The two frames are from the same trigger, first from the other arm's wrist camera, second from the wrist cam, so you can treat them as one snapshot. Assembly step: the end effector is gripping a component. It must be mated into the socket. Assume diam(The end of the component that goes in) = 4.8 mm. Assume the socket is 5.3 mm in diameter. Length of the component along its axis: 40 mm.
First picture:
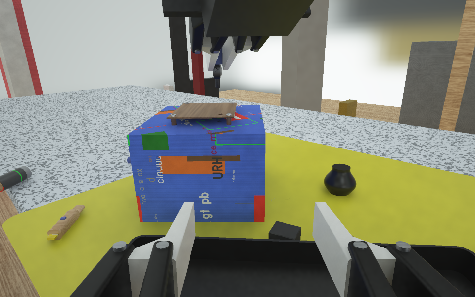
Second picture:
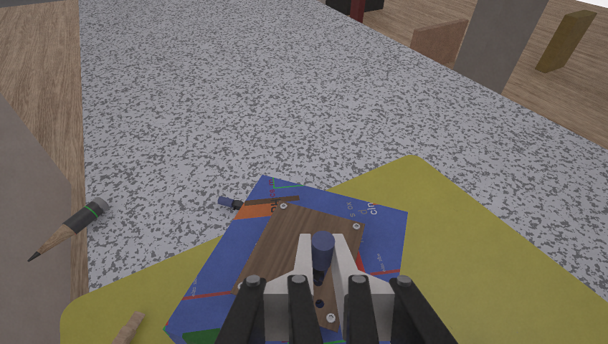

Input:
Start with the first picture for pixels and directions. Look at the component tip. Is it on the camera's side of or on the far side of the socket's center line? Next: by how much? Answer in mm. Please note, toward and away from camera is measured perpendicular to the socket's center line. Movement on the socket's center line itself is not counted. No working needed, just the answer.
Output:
camera's side, 0.7 mm
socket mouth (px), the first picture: (220, 114)
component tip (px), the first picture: (217, 87)
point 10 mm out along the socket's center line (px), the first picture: (220, 104)
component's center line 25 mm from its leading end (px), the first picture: (217, 61)
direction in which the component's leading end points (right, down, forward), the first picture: [0.00, 0.94, 0.33]
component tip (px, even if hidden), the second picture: (317, 282)
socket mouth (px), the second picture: (319, 303)
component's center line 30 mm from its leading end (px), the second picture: (321, 252)
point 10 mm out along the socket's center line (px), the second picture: (320, 296)
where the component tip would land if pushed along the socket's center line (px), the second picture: (316, 304)
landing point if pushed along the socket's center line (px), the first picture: (218, 114)
